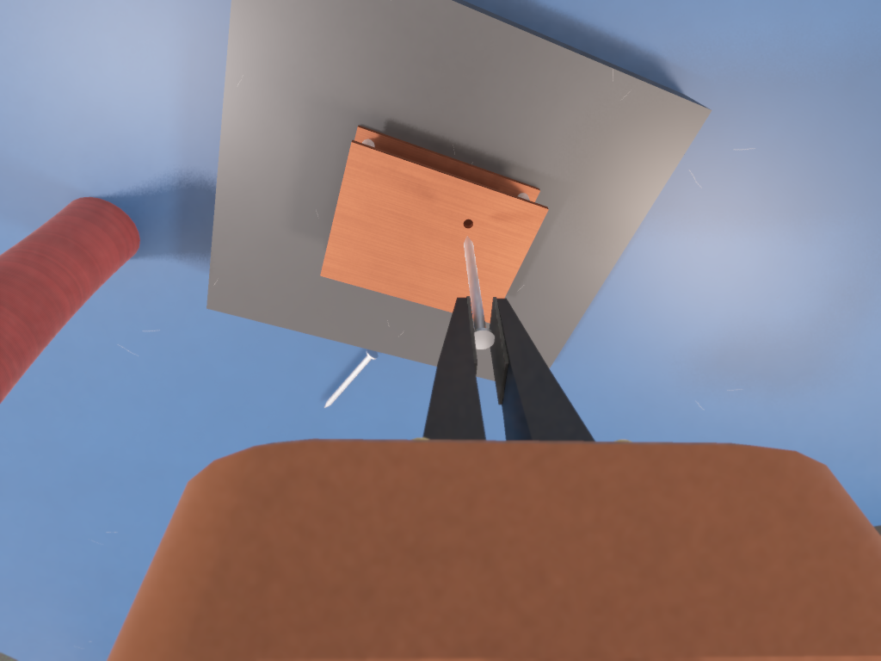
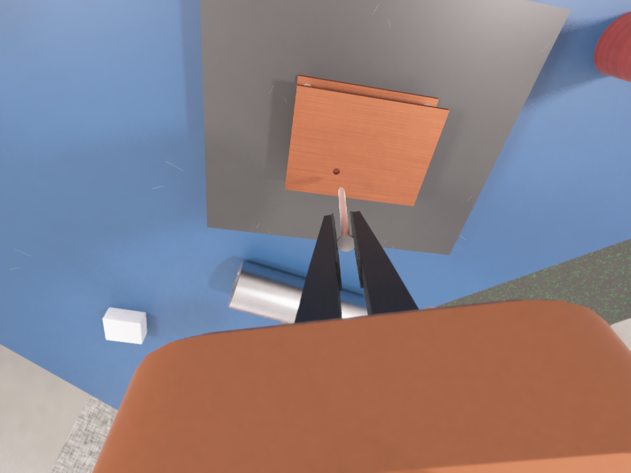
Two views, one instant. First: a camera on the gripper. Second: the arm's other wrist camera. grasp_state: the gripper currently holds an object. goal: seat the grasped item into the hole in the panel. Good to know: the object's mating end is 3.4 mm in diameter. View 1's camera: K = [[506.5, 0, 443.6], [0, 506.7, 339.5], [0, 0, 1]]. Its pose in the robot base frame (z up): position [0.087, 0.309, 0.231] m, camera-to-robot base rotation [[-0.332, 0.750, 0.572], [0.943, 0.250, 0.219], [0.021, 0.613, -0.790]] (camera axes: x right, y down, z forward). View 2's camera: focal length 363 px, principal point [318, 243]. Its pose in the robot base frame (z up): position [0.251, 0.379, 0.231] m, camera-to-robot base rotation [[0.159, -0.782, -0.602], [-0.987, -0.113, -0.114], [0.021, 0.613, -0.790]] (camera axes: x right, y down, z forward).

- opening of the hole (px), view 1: [468, 223]
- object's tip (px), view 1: [467, 236]
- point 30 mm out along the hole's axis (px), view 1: [473, 261]
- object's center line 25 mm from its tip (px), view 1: [473, 277]
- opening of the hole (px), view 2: [336, 171]
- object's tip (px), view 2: [341, 186]
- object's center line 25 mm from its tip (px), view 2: [343, 208]
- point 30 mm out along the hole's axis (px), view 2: [340, 199]
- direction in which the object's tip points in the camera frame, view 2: [0.02, -0.54, 0.84]
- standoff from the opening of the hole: 14.7 mm
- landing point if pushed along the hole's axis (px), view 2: [339, 174]
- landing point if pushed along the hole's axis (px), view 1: [465, 219]
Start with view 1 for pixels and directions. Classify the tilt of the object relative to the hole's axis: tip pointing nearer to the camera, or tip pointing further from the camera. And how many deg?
5 deg nearer
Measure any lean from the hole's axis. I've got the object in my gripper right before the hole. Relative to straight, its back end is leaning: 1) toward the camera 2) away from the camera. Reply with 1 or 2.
2
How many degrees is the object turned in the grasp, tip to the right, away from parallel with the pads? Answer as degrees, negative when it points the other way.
-1
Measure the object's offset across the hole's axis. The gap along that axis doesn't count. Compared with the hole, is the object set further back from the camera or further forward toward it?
Further forward
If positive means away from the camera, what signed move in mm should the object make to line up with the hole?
+2.0 mm
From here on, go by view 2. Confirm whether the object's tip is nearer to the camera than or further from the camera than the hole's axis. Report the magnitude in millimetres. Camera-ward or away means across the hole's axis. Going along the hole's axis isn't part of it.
1.8 mm further
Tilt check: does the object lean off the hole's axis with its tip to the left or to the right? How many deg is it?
1 deg right
